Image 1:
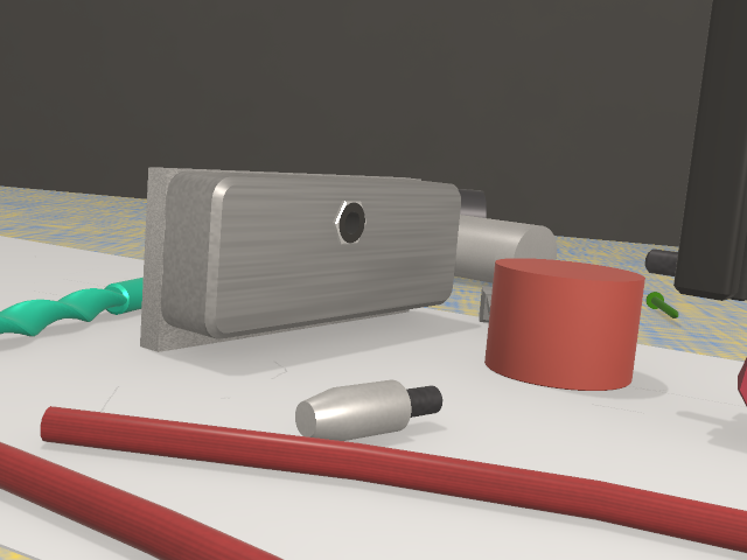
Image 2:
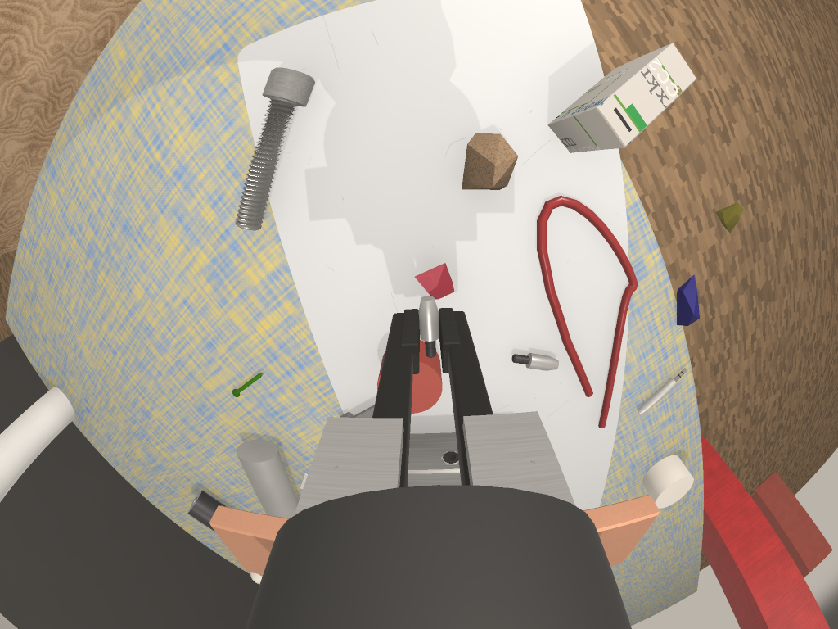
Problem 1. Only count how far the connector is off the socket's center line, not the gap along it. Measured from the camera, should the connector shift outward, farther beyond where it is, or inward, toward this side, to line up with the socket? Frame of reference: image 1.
Inward
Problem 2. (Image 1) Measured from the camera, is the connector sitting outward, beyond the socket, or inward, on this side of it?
Outward
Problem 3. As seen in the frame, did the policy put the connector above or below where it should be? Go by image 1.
Above
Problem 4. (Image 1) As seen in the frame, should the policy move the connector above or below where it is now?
Below
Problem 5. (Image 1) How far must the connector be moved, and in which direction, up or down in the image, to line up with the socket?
1.6 mm down
